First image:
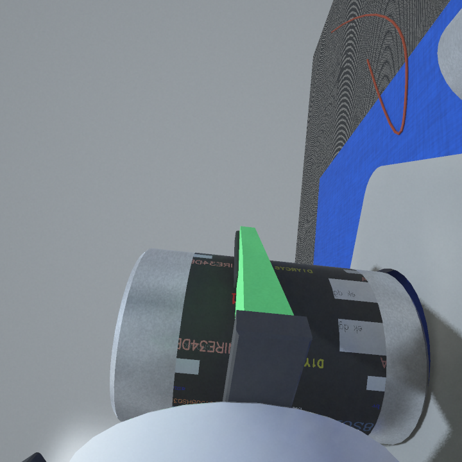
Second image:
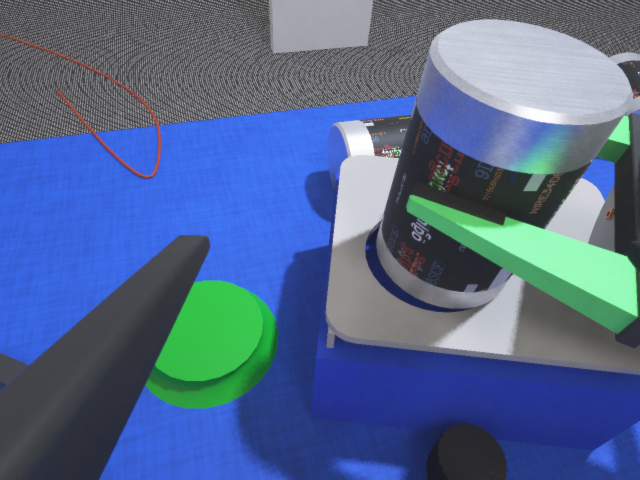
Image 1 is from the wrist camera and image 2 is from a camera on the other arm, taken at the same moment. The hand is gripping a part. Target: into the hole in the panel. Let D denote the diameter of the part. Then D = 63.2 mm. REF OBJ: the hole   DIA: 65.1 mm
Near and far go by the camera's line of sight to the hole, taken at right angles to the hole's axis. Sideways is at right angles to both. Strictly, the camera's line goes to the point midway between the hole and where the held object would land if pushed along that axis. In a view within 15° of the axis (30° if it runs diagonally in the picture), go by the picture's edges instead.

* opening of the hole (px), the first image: (380, 346)
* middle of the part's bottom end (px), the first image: (380, 351)
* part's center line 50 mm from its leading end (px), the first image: (257, 339)
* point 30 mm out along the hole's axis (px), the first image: (308, 336)
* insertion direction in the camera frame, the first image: [0.99, 0.14, 0.00]
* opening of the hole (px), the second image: (431, 255)
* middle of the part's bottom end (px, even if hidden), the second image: (440, 254)
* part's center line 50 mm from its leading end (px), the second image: (477, 175)
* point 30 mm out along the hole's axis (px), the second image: (448, 210)
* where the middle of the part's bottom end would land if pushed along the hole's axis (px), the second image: (439, 256)
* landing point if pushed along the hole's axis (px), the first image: (384, 351)

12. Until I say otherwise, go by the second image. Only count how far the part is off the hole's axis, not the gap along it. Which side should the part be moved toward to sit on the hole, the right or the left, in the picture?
left

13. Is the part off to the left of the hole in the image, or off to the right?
It's off to the right.

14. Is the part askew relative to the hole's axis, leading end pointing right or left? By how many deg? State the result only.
left, 3°

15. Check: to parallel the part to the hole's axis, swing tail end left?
yes

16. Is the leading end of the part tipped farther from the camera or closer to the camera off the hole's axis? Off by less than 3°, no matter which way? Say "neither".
neither

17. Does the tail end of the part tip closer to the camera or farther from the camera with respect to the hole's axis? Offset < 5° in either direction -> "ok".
ok

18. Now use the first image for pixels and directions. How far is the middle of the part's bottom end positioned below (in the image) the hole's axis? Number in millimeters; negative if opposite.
1.7

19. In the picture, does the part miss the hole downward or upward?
It misses downward in the picture.

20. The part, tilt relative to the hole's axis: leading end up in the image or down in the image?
up
